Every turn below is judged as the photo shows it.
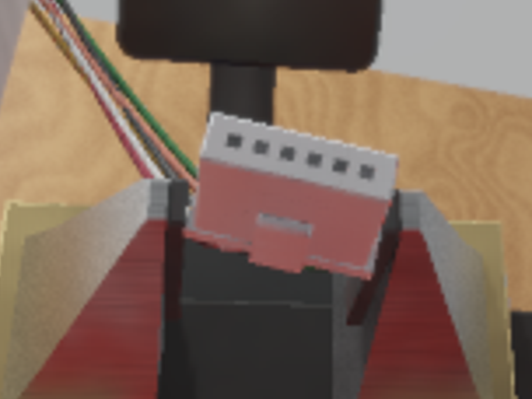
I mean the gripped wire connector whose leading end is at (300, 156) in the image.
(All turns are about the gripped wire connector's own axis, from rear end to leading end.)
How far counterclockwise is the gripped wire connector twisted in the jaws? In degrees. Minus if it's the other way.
-11.5

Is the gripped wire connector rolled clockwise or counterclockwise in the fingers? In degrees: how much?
Clockwise, 11.5 degrees
